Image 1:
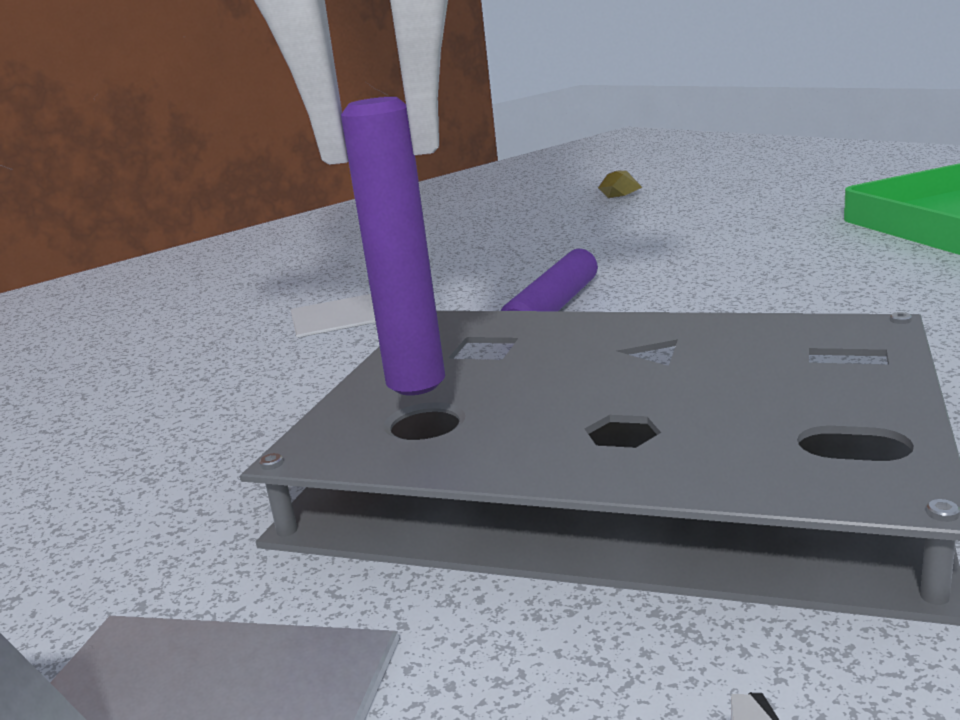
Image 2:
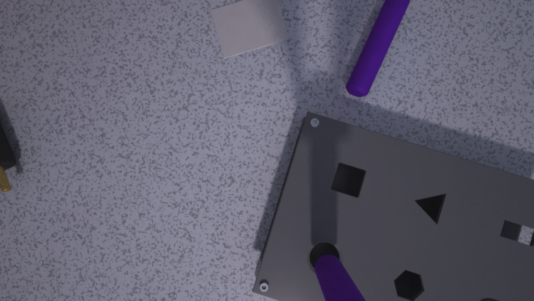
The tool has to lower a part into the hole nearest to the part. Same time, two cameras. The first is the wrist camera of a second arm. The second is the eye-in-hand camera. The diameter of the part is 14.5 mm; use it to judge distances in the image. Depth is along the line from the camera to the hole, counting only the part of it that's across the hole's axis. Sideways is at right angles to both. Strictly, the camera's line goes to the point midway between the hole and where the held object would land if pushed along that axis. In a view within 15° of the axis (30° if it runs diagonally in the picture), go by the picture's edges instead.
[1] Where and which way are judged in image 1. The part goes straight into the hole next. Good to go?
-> Yes. It's lined up and straight, so slide it straight in.
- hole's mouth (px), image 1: (424, 420)
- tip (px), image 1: (416, 386)
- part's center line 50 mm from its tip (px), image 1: (385, 181)
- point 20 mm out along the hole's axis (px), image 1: (413, 345)
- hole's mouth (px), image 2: (324, 258)
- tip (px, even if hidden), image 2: (327, 266)
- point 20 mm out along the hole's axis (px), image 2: (333, 275)
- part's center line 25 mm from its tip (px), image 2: (340, 293)
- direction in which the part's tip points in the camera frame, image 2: [0.03, 0.03, 1.00]
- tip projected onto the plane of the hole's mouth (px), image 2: (324, 259)
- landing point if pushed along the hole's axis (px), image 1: (422, 421)
